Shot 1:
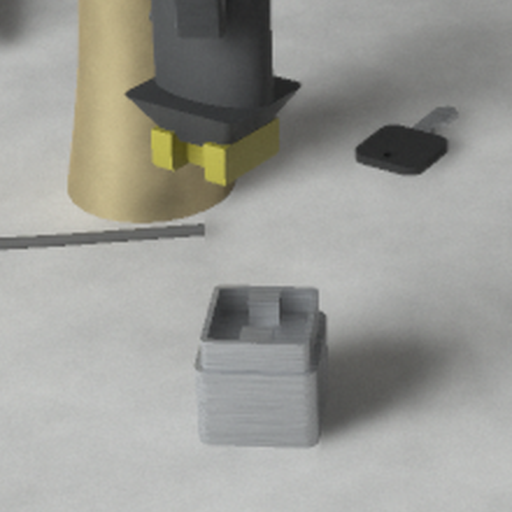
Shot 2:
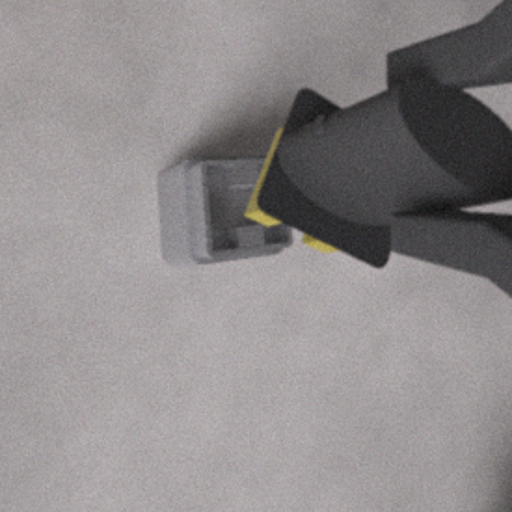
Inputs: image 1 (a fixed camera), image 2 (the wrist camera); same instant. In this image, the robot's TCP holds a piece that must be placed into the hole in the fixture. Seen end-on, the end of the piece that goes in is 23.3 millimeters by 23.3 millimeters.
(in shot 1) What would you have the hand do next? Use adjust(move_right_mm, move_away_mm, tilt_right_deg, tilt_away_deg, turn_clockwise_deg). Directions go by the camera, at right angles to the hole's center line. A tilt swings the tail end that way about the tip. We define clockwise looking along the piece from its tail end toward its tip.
adjust(9.6, -1.4, 0, -3, -29)
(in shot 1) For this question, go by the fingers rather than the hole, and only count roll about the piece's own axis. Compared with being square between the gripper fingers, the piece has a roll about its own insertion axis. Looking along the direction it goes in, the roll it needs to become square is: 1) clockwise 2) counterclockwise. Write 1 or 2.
2
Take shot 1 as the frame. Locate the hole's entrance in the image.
[260, 314]
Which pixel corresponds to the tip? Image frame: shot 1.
[216, 160]
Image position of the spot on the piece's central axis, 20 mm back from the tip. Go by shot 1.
[213, 88]
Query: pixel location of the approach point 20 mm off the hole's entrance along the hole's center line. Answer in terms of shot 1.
[257, 249]
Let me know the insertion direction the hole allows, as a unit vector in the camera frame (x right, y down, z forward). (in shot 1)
[0.00, 0.90, 0.44]
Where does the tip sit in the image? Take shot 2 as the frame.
[298, 192]
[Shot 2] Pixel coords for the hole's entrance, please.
[248, 205]
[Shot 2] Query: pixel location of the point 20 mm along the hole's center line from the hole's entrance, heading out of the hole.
[280, 199]
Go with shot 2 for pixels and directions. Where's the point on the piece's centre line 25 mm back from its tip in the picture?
[356, 174]
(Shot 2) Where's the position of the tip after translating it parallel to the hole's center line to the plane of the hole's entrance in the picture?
[219, 208]
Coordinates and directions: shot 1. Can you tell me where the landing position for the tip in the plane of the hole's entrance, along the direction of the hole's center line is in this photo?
[224, 313]
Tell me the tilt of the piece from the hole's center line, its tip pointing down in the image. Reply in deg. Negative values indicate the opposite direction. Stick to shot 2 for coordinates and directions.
+3.0
